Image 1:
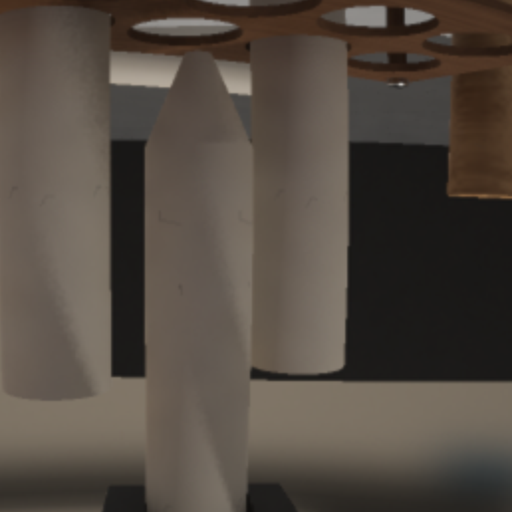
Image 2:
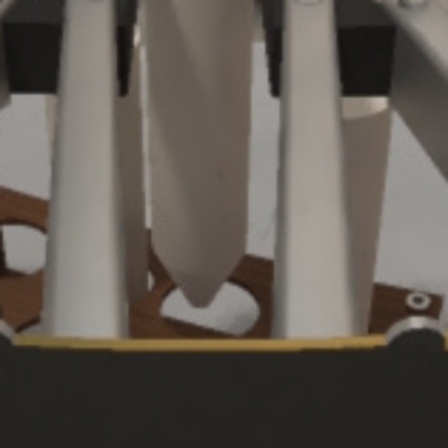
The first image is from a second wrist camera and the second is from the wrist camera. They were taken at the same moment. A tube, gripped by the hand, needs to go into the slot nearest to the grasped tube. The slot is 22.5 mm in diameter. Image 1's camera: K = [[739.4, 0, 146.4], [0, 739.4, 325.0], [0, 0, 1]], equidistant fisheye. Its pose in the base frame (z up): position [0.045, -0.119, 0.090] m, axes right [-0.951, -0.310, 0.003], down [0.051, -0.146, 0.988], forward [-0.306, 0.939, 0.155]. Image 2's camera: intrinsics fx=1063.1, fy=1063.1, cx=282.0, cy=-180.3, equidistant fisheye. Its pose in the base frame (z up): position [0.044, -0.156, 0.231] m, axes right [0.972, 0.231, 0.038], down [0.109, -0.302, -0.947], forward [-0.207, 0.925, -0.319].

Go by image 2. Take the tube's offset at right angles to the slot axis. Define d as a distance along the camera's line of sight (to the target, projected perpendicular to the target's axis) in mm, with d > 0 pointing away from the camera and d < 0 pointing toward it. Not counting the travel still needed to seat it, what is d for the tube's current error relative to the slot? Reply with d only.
-2.9

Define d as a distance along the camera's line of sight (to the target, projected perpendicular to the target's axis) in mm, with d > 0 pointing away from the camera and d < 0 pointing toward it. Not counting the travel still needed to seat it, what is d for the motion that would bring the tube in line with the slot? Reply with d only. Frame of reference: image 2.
2.9

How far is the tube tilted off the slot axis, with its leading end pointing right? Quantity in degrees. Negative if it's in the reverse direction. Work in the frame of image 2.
0.0
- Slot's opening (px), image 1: x=185, y=33
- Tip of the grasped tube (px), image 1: x=198, y=53
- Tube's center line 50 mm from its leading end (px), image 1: x=198, y=315
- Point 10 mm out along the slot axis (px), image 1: x=185, y=82
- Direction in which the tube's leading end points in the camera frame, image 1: [0.00, -0.99, -0.15]
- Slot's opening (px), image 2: x=209, y=306
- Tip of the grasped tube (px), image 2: x=200, y=300
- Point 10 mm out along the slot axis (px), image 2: x=209, y=275
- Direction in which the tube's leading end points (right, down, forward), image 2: [-0.04, 0.95, 0.32]
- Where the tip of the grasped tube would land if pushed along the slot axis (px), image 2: x=200, y=315
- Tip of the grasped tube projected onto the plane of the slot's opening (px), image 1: x=197, y=29
